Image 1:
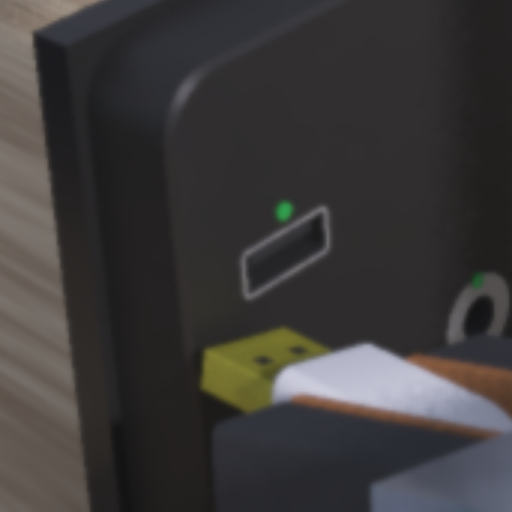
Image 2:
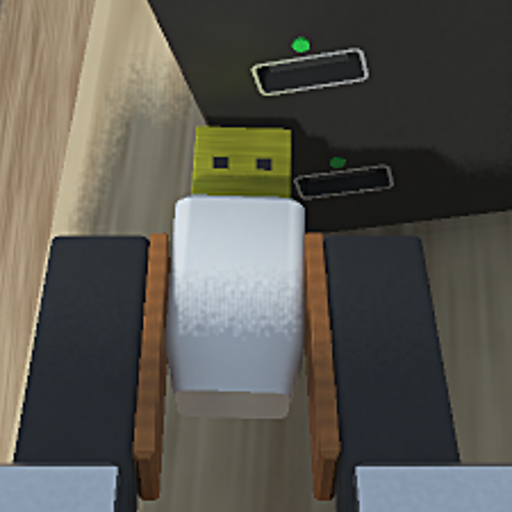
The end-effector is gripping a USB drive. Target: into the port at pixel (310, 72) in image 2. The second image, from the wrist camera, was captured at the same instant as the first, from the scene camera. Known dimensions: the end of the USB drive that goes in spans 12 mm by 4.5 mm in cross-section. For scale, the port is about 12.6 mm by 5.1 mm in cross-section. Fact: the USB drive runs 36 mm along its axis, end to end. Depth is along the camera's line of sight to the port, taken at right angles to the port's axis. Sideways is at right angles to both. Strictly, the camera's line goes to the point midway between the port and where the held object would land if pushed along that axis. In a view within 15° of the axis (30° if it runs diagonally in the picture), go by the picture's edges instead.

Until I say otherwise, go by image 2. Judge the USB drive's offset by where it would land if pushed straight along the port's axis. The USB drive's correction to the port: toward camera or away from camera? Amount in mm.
Toward camera, 9.3 mm.
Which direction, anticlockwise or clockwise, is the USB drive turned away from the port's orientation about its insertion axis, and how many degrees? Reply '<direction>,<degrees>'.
clockwise,14.8
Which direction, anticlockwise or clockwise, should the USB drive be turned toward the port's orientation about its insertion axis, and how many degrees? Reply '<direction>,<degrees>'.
anticlockwise,14.8
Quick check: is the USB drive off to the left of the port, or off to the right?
It's off to the left.
